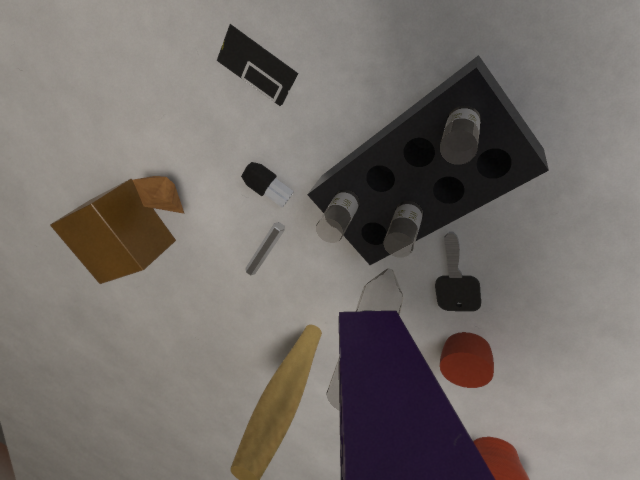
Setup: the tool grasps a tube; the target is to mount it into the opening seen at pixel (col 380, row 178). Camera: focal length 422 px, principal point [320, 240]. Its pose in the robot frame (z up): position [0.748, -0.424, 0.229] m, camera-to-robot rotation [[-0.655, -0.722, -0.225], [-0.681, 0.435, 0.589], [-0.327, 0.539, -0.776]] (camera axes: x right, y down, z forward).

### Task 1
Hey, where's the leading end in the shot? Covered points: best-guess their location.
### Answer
[389, 272]

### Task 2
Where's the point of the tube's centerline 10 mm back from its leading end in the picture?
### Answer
[384, 289]

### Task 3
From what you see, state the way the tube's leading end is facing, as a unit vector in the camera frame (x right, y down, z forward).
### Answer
[0.31, -0.56, 0.77]

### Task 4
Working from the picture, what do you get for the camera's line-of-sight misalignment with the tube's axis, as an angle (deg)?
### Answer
40°

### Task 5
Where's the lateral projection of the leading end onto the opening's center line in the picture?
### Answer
[338, 261]

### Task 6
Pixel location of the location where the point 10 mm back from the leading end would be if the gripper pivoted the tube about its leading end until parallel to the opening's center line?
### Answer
[383, 288]

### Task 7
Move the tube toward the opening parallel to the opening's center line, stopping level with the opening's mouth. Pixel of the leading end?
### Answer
[418, 185]

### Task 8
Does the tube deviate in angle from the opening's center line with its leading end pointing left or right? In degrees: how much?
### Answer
left, 2°

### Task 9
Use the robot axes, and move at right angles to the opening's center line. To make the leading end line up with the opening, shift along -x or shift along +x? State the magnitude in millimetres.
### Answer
+x, 14.2 mm

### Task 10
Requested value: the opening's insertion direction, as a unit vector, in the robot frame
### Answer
[0.00, 0.00, -1.00]

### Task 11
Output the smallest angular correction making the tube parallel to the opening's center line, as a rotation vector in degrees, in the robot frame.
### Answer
[0, 2, 0]
